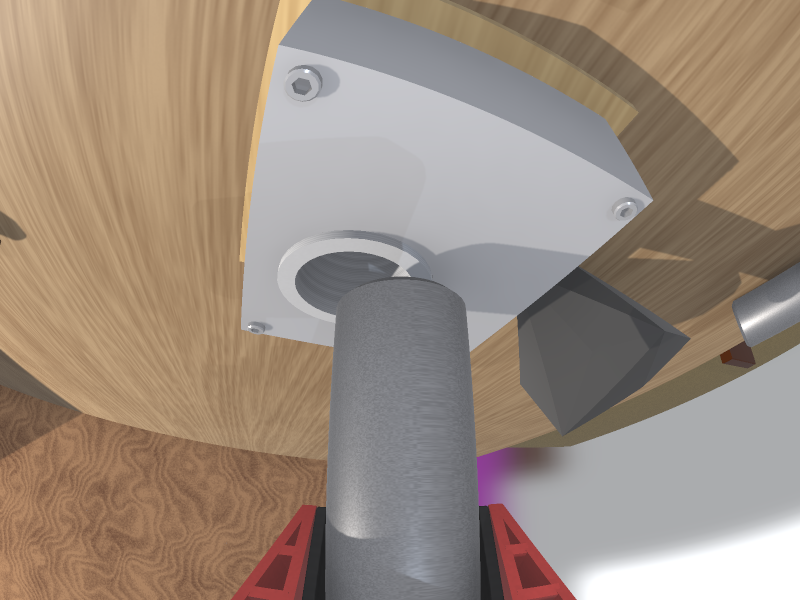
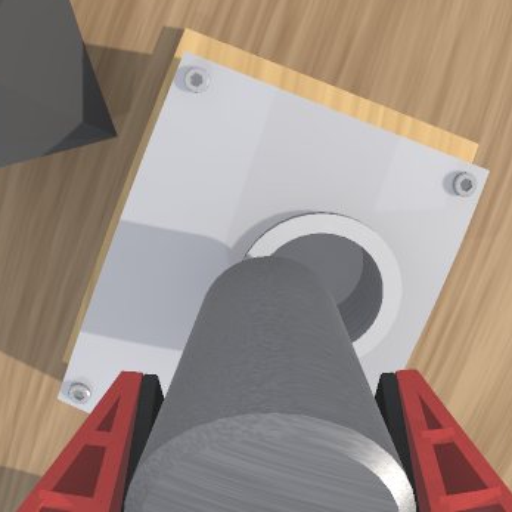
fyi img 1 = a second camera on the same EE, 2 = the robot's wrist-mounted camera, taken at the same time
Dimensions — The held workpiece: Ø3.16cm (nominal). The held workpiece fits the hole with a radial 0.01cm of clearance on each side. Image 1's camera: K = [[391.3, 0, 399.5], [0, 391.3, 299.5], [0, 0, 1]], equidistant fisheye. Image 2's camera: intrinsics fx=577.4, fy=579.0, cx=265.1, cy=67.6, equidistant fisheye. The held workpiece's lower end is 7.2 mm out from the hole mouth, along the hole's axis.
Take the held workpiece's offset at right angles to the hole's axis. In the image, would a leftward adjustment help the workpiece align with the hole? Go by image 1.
Yes
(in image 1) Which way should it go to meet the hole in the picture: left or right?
Left
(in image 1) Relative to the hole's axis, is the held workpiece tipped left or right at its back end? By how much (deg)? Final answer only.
1° right
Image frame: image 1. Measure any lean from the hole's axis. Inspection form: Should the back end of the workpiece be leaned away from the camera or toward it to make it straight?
The back end should be leaned 3° toward the camera.
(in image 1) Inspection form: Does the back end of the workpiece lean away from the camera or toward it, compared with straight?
The back end leans 3° away from the camera.
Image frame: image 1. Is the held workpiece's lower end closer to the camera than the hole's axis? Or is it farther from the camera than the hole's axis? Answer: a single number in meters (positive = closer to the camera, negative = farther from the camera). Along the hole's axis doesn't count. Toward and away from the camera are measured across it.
0.004
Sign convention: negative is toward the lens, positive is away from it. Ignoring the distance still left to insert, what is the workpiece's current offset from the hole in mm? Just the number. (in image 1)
-4
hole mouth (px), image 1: (354, 289)
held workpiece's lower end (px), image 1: (401, 306)
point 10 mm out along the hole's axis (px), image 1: (351, 322)
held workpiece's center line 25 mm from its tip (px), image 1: (401, 406)
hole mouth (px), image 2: (319, 295)
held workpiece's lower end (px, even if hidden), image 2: (268, 318)
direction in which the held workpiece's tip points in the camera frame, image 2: [0.00, 0.11, 0.99]
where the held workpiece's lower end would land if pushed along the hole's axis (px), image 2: (268, 308)
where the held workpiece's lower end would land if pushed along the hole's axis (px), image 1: (401, 282)
